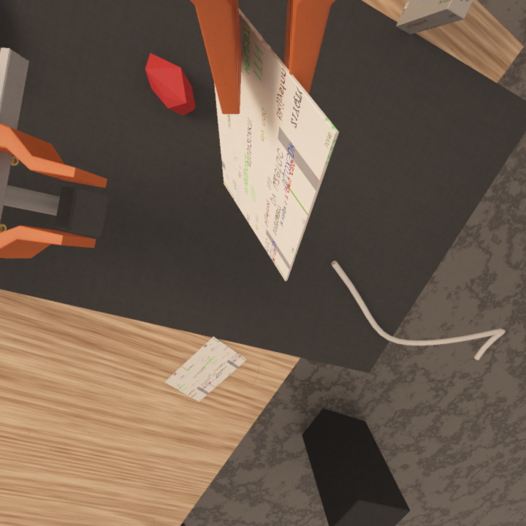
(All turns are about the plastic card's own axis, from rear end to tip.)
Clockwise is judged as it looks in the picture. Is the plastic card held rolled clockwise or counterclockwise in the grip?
Counterclockwise
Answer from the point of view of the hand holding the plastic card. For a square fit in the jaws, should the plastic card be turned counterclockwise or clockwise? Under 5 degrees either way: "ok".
Clockwise
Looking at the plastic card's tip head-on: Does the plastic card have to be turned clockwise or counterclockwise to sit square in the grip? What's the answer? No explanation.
Counterclockwise
